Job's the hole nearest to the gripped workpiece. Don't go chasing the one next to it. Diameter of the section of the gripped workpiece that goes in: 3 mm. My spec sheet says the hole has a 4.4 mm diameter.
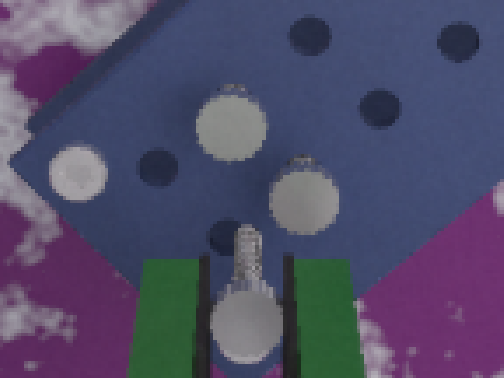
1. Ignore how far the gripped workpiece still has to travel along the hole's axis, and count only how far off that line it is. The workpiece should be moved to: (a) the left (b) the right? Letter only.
a
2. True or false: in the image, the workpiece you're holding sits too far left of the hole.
False
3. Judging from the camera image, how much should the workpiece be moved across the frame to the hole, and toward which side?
2.1 mm toward the left
